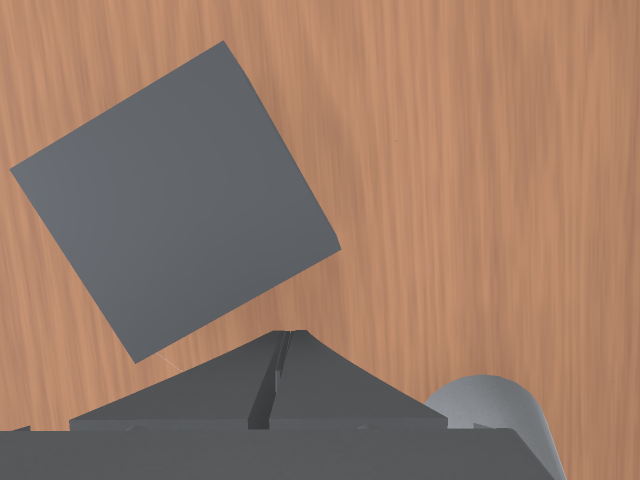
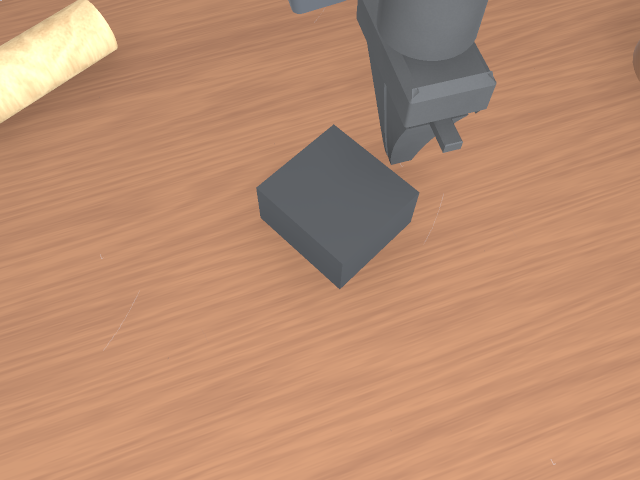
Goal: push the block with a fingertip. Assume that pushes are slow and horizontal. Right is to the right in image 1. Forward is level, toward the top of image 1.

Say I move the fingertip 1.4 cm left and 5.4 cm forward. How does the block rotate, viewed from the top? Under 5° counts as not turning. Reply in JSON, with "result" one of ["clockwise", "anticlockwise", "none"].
{"result": "anticlockwise"}
